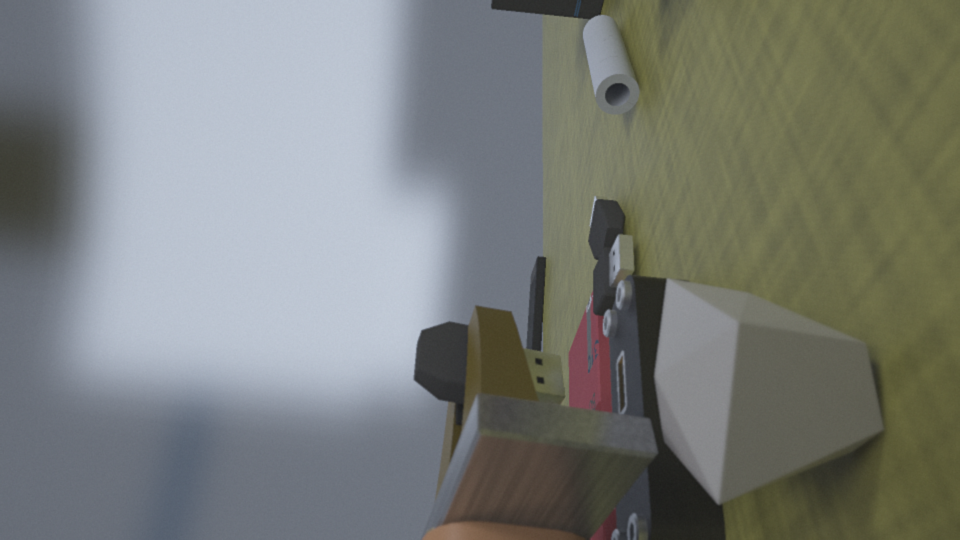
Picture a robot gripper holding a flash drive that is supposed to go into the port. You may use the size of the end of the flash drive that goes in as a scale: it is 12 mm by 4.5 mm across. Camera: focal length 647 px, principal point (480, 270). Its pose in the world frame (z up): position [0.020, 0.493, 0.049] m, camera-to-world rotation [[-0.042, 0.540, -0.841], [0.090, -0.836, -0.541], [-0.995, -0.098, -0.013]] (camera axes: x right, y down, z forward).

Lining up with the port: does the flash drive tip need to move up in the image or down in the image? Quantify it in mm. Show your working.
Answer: Tip at (559, 381), port at (621, 383)
Gap along the axis ≈ 13.2 mm
Pushed straight in, it lands at (617, 386)
Its miss has a component of 3.3 px down in the image
Scale that way ≈ 4.49 px/mm
Offset = 3.3 / 4.49 = 0.7 mm
=> 0.7 mm up

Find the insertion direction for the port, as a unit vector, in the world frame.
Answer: [0.00, 0.00, -1.00]

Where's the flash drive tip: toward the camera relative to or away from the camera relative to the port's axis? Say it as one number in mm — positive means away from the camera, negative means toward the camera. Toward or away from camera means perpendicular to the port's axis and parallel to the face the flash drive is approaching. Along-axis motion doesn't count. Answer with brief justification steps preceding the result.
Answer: Tip at (559, 381), port at (621, 383)
Gap along the axis ≈ 13.2 mm
Pushed straight in, it lands at (617, 386)
Its miss has a component of 4.4 px away from the camera
Scale that way ≈ 1.07 px/mm
Offset = 4.4 / 1.07 = 4.1 mm
=> 4.1

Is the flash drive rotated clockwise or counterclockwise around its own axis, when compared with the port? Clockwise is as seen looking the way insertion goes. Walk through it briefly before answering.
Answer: Across its tip, its midline runs from (557, 360) to (562, 403)
Matched to the port, that would run from (559, 357) to (559, 406)
So it's rolled about 14° counterclockwise
=> counterclockwise

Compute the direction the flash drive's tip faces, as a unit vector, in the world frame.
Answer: [-0.09, -0.19, -0.98]

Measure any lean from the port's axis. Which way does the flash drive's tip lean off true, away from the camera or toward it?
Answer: Away

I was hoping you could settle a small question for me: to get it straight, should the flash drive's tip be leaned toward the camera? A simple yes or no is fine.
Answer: Yes

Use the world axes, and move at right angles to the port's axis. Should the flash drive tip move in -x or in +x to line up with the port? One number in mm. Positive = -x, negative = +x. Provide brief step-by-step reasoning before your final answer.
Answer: Move down in the image ≈ -0.7 mm, along [0.66, -0.75, 0.00]
Move away from the camera ≈ -4.1 mm, along [-0.75, -0.66, 0.00]
x: -0.7 × 0.66 + -4.1 × -0.75 = 2.6 mm
=> -2.6

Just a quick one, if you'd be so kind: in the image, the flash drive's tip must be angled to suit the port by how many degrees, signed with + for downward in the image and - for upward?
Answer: -5°

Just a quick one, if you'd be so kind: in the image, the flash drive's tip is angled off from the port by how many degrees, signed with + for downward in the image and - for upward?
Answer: +5°

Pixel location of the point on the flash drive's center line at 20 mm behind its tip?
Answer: (475, 365)

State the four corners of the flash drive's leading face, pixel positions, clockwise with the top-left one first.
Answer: (560, 354), (566, 397), (558, 408), (553, 366)

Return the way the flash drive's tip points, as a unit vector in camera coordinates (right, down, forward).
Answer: [0.96, 0.21, 0.20]

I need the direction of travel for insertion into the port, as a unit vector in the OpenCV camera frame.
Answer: [1.00, 0.10, 0.01]

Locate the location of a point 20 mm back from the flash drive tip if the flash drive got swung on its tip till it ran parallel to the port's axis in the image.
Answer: (472, 372)

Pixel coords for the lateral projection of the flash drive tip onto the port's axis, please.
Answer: (562, 378)
